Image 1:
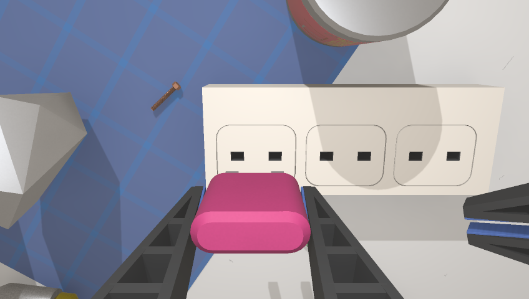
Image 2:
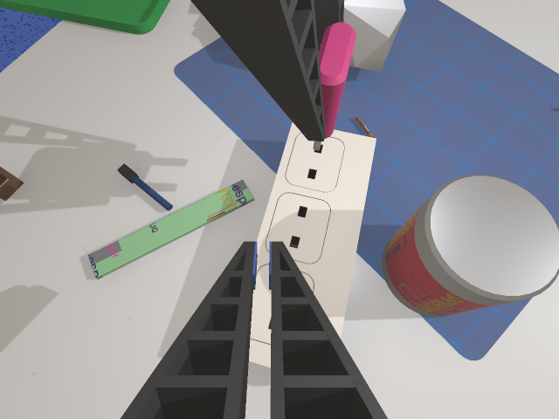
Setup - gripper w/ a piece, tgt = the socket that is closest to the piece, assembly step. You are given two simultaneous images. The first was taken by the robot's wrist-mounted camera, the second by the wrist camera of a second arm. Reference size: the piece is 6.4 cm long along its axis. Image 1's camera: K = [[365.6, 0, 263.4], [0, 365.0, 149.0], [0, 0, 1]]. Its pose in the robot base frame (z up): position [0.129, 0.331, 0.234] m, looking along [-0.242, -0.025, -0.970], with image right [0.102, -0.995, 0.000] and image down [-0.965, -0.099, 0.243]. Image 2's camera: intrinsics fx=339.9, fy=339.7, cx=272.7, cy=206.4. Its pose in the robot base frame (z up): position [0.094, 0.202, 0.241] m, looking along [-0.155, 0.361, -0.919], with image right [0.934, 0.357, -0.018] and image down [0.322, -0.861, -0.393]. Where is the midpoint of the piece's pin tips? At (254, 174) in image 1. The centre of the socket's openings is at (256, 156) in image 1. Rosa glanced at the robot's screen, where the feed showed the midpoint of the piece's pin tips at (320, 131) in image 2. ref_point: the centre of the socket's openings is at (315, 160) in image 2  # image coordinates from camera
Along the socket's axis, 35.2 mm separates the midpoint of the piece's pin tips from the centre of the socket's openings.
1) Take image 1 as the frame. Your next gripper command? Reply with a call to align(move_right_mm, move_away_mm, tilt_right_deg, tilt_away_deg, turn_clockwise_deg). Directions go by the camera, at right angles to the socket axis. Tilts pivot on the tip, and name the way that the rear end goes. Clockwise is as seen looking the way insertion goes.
align(0.0, 0.0, 0, 0, 0)
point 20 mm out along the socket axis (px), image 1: (255, 166)
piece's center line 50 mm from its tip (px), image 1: (251, 218)
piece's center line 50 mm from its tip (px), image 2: (332, 71)
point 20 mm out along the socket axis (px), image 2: (318, 145)
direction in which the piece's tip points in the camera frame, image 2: [0.02, 0.39, 0.92]
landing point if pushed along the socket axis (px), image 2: (315, 160)
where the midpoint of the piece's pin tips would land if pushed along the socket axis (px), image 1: (256, 156)
